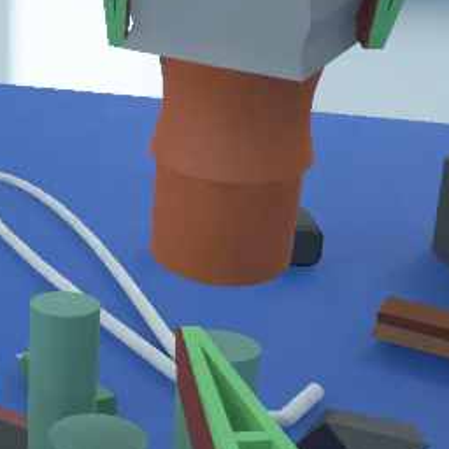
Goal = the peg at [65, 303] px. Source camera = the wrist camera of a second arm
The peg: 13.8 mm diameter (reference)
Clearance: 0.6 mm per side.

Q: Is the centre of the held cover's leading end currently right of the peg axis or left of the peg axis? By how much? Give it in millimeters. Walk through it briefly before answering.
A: Leading end at (219, 251), peg at (65, 303)
Gap along the axis ≈ 13.2 mm
Pushed straight on, it lands at (214, 318)
Its miss has a component of 149.3 px right
Scale that way ≈ 5.29 px/mm
Offset = 149.3 / 5.29 = 28.2 mm
=> Right, 28.2 mm
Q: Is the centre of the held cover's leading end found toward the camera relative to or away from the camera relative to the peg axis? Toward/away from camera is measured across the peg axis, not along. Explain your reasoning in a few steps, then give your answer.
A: Leading end at (219, 251), peg at (65, 303)
Gap along the axis ≈ 13.2 mm
Pushed straight on, it lands at (214, 318)
Its miss has a component of 5.5 px toward the camera
Scale that way ≈ 1.89 px/mm
Offset = 5.5 / 1.89 = 2.9 mm
=> Toward
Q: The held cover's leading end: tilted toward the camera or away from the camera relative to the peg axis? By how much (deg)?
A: Away, 12°
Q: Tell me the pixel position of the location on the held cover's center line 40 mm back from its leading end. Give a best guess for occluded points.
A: (242, 37)
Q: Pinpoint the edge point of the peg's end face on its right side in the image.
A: (100, 305)
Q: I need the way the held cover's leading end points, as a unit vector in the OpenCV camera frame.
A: [0.02, 0.89, 0.46]
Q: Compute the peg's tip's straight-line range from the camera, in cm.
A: 17.3 cm
